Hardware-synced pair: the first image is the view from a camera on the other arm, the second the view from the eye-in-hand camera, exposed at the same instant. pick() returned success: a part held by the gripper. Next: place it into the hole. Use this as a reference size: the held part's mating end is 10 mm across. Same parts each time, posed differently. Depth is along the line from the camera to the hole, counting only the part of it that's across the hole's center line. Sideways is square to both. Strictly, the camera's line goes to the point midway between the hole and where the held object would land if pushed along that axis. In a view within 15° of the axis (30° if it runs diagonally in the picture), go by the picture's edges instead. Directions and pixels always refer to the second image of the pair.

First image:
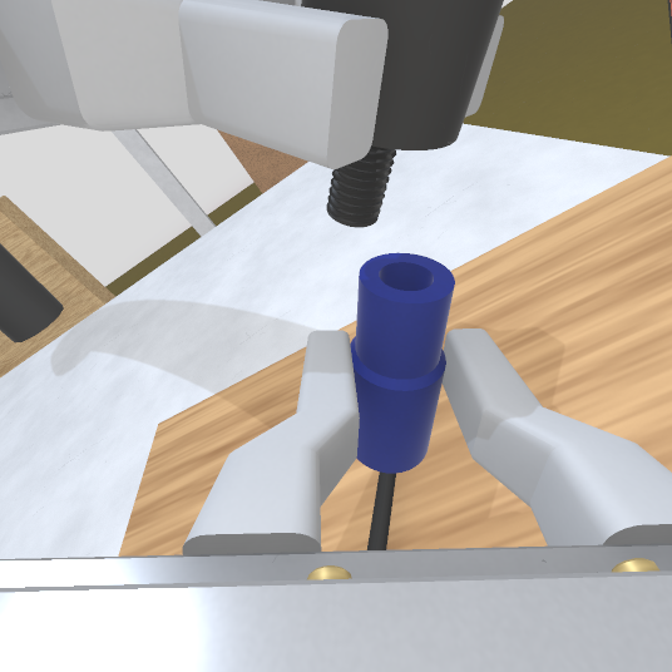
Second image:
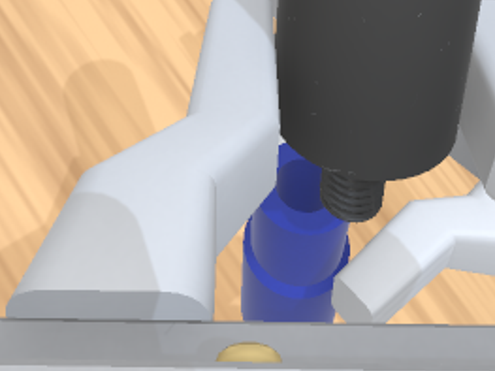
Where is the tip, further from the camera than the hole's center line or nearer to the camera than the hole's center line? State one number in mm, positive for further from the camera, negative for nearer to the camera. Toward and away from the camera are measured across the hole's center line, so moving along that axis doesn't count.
-7.9
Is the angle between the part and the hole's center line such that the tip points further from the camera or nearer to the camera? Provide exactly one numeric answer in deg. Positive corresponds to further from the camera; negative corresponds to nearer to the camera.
-11
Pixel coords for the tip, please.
(350, 197)
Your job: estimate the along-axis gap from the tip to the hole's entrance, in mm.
12.4

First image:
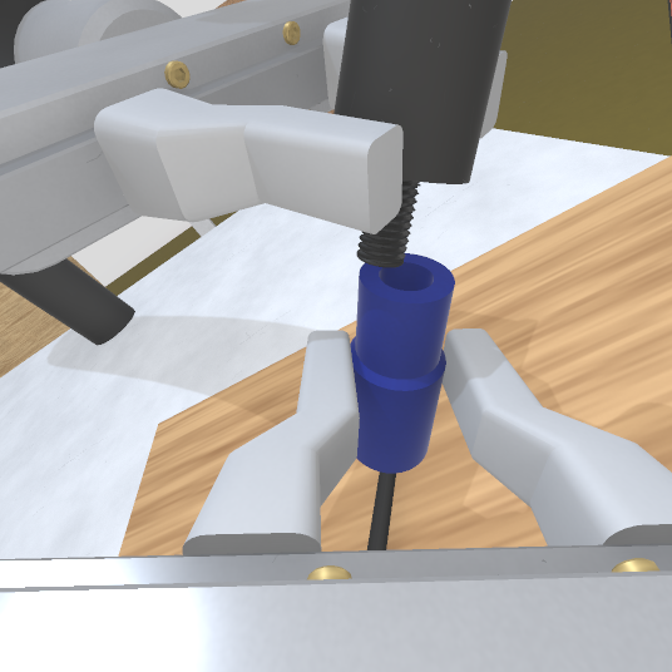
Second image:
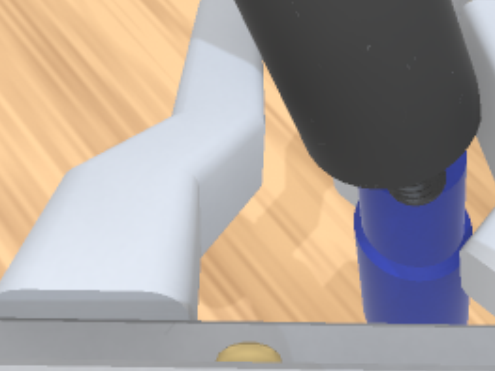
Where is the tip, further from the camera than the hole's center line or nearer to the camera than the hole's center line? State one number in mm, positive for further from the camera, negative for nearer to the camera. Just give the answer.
-6.4
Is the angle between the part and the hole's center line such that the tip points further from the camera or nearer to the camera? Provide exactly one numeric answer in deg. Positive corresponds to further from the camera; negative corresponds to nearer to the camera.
4
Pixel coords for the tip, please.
(416, 179)
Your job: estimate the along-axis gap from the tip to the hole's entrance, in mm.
1.2

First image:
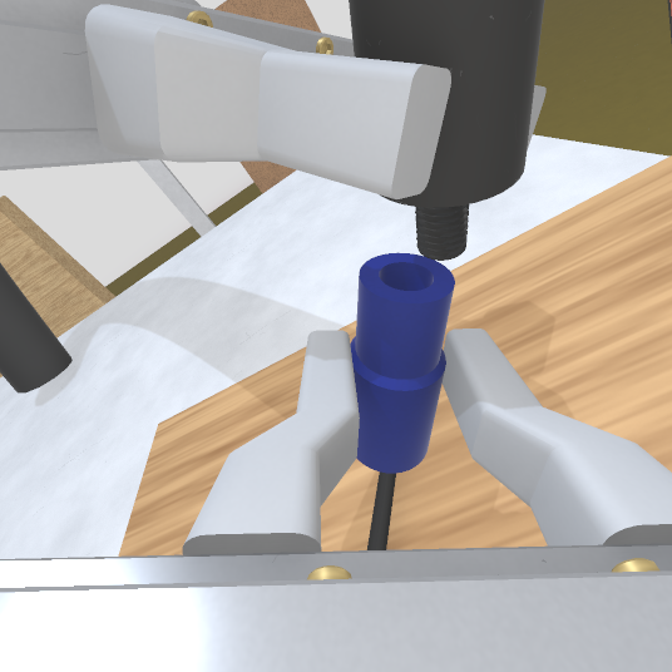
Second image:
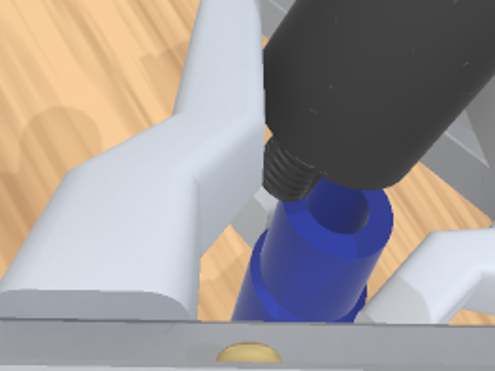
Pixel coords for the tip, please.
(281, 175)
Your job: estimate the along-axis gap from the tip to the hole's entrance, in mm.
3.2

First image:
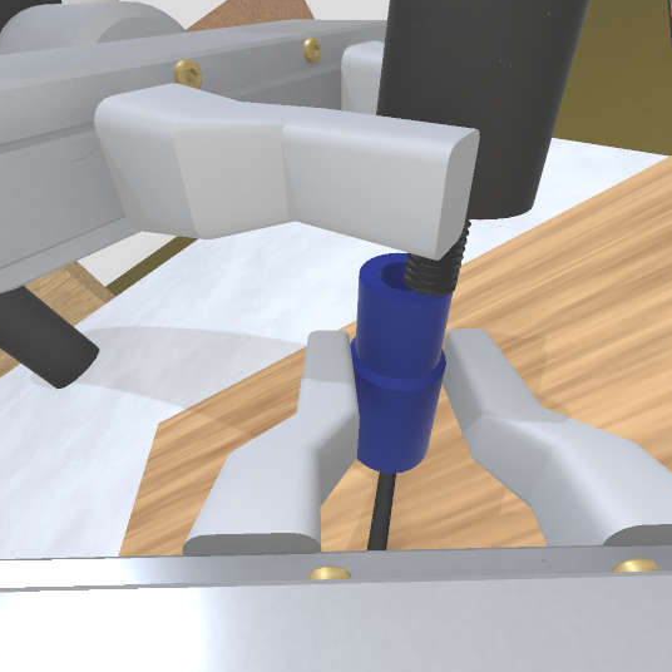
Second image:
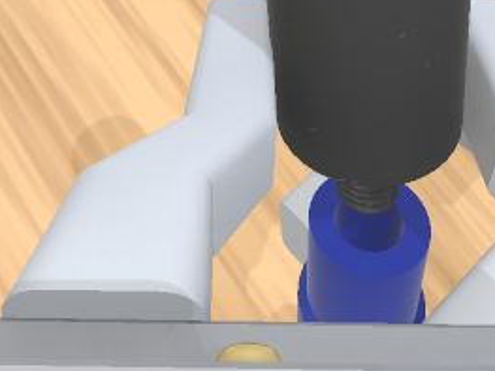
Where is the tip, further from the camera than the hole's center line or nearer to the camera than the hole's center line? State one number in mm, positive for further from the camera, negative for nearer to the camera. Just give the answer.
5.1
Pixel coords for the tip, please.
(366, 188)
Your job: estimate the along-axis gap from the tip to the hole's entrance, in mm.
0.5

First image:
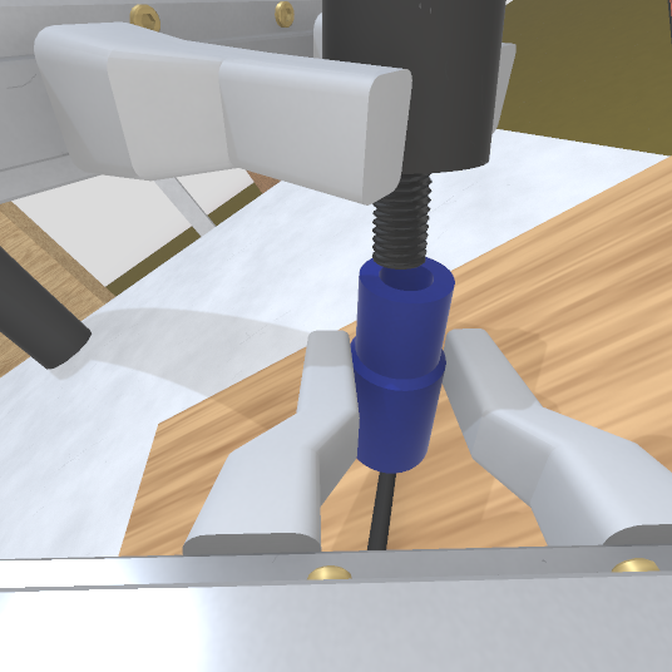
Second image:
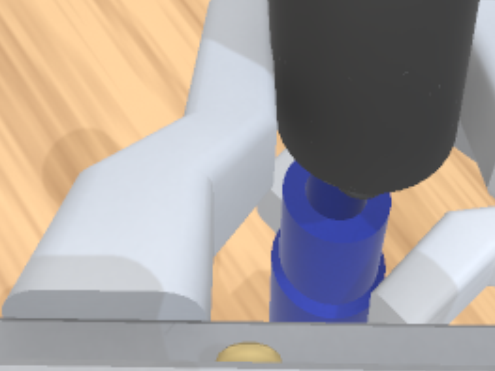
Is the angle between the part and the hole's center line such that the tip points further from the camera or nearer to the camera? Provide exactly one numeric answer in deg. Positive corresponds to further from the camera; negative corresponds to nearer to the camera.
7
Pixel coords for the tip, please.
(360, 172)
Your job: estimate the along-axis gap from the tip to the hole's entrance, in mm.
5.3

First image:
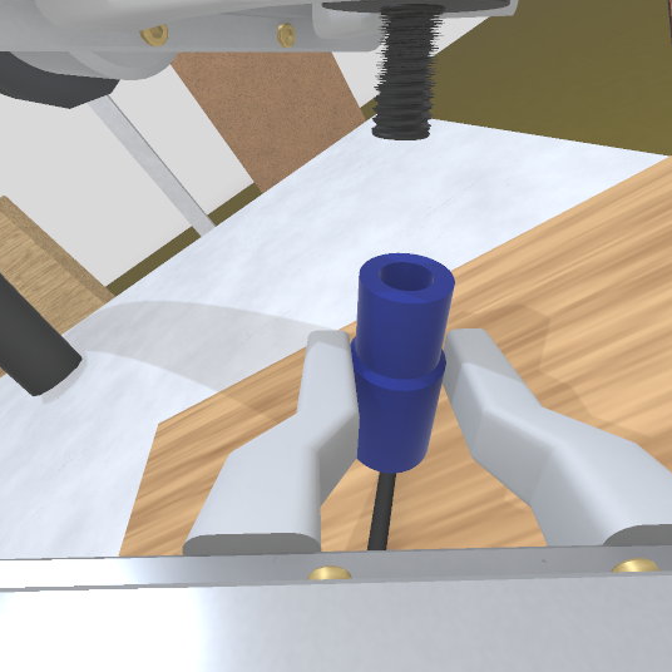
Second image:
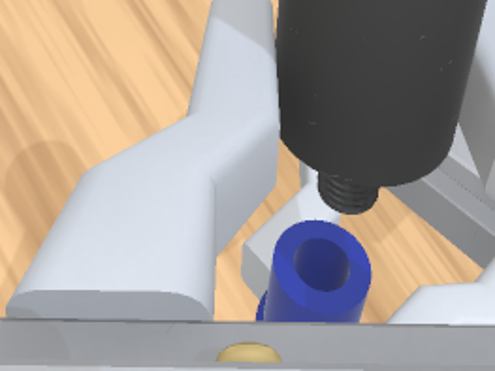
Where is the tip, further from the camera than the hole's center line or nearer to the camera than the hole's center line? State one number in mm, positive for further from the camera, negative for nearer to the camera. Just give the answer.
-4.1
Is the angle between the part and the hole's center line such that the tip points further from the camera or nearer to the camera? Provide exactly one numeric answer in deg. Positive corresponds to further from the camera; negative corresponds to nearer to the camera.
3
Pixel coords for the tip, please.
(346, 189)
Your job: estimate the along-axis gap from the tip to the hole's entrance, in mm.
26.2
